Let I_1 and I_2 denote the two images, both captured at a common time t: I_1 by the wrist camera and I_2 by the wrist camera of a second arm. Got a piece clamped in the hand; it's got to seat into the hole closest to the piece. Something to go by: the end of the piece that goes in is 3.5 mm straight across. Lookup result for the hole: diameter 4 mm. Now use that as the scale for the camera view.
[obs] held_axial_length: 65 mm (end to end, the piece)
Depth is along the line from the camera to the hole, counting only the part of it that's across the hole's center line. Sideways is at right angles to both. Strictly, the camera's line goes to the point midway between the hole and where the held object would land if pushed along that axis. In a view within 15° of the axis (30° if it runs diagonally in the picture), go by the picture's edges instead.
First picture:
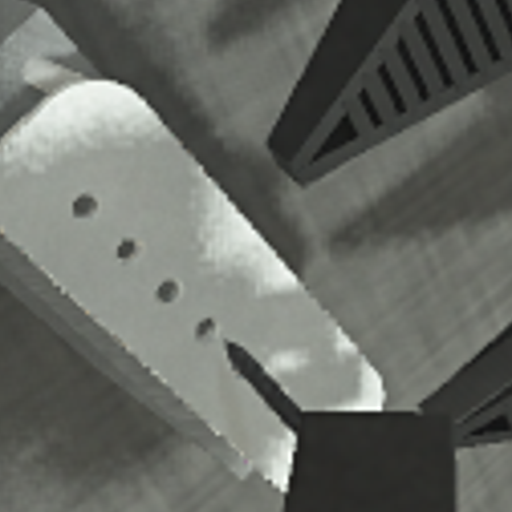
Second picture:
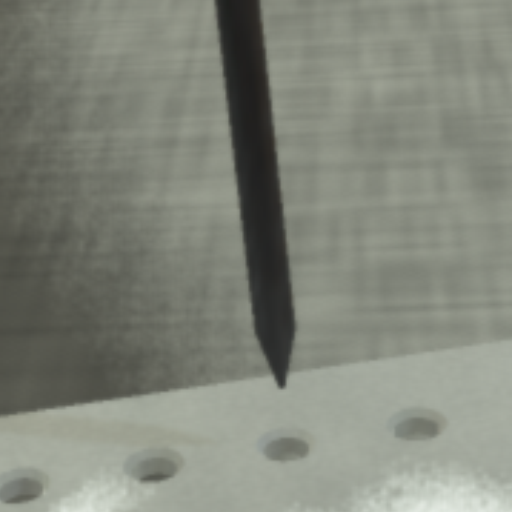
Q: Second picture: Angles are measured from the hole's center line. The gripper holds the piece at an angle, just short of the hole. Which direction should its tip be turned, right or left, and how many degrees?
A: Left, 2 degrees

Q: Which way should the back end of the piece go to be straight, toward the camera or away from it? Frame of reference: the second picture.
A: Toward the camera, by 9°.

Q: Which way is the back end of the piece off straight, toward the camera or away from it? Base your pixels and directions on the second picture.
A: Away from the camera, by 9°.

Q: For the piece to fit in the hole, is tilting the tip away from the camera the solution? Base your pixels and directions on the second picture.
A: Yes
